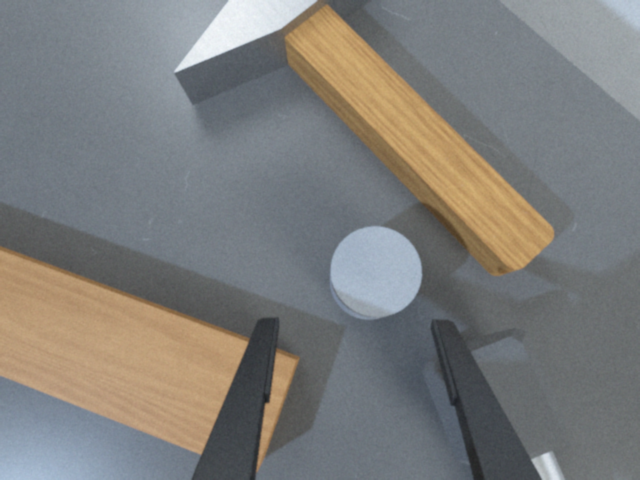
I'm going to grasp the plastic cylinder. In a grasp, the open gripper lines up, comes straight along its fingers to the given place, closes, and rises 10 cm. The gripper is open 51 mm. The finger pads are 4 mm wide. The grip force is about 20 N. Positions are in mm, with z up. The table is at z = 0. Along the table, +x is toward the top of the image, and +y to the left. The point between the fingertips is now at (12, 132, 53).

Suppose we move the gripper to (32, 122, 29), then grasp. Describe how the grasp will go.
It's held firmly, and lifts cleanly.

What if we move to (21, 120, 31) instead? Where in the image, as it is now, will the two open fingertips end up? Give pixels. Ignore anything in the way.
(317, 298) and (449, 300)

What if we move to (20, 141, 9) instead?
(269, 305) and (386, 306)
